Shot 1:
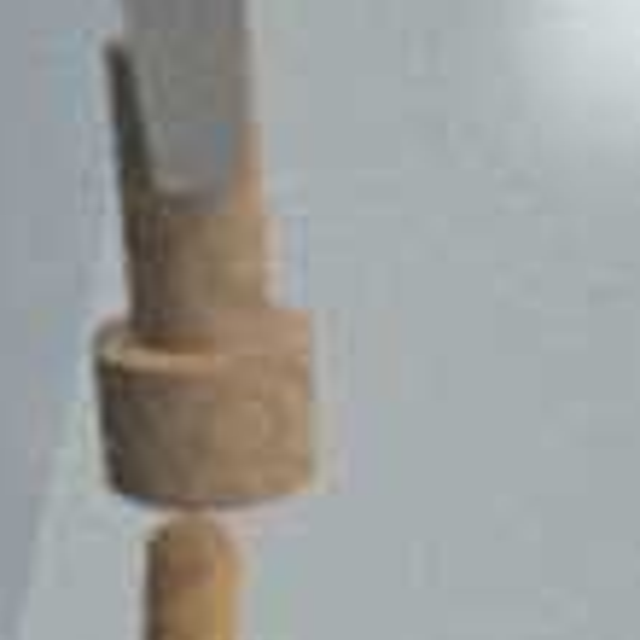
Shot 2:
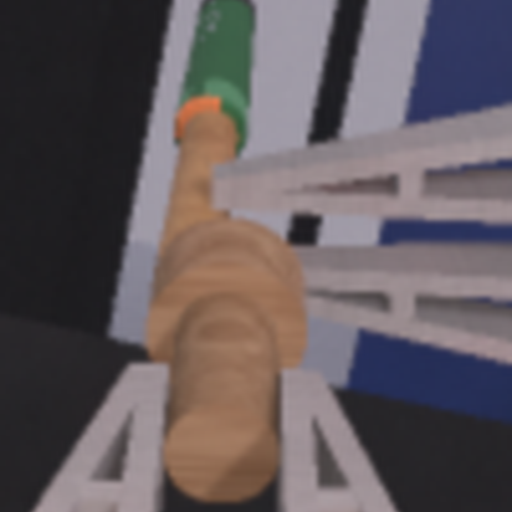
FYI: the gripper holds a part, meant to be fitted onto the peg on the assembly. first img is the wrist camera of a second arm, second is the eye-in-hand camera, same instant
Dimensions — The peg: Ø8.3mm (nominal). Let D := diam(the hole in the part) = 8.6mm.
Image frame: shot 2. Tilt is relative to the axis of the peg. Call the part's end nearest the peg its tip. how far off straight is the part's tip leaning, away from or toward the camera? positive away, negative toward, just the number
-5.6°
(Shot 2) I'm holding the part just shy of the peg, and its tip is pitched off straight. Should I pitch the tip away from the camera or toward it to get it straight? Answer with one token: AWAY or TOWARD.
AWAY
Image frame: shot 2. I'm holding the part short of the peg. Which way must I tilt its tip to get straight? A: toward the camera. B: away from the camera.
B
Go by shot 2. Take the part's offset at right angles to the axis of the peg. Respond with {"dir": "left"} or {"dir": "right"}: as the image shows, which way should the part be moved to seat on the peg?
{"dir": "left"}
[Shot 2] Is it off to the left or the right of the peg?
right
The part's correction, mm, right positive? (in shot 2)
-4.6 mm
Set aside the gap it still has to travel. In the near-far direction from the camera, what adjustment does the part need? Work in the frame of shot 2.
Move it farther from the camera.
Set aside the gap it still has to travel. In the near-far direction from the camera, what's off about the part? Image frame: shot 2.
It's too near the camera.
